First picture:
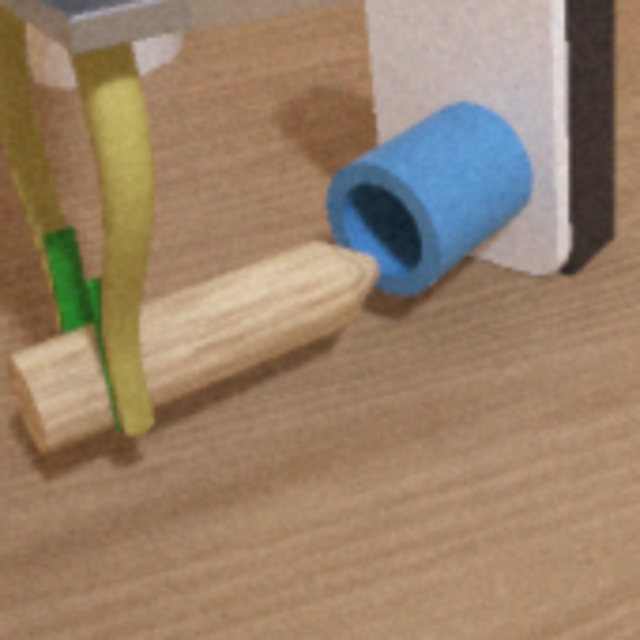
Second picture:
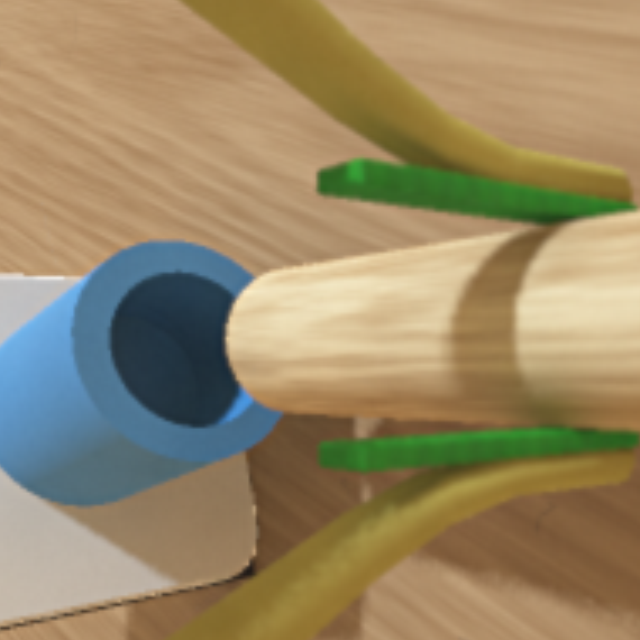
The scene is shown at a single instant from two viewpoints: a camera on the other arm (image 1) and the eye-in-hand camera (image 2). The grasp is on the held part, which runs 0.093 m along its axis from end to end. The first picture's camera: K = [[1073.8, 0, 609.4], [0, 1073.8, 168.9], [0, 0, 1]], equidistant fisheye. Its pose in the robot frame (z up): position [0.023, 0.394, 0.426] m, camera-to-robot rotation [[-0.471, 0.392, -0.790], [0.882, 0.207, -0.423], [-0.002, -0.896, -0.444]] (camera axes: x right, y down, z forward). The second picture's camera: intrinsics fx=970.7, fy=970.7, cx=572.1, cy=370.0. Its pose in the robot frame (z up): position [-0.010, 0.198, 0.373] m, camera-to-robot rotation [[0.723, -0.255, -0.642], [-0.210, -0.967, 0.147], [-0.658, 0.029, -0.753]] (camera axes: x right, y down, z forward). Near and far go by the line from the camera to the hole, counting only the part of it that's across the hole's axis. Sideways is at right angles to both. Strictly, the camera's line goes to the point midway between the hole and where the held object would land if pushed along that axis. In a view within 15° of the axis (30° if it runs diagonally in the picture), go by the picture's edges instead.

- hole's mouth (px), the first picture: (381, 230)
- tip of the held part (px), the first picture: (371, 267)
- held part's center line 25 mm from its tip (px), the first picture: (288, 300)
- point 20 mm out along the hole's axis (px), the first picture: (328, 267)
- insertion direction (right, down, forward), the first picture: [0.47, -0.39, 0.79]
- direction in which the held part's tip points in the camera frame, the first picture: [0.67, -0.27, 0.69]
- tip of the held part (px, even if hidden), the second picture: (254, 343)
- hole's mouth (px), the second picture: (192, 348)
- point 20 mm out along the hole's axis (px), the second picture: (256, 311)
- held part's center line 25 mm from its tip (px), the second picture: (336, 338)
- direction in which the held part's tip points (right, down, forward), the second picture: [-0.71, 0.01, 0.71]
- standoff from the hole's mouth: 4.6 mm
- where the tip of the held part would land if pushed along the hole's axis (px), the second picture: (240, 350)
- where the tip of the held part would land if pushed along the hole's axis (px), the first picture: (383, 258)

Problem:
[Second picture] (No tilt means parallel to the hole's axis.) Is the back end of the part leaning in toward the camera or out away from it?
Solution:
toward

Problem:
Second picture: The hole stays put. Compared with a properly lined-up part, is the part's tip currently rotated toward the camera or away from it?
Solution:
The tip is rotated 10° away from the camera.

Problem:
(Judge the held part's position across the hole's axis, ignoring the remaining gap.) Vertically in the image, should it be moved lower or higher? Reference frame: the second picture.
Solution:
Higher

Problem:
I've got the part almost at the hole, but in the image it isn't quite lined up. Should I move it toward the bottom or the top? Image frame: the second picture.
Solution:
top

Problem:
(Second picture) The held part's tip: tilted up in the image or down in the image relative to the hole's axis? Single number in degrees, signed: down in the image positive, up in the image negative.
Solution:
-11

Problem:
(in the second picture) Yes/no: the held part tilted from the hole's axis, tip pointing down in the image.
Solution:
no

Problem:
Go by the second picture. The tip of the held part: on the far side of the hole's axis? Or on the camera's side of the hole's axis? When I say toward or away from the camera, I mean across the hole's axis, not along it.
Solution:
far side

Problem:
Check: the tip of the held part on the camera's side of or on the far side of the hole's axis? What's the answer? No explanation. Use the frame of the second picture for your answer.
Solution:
far side
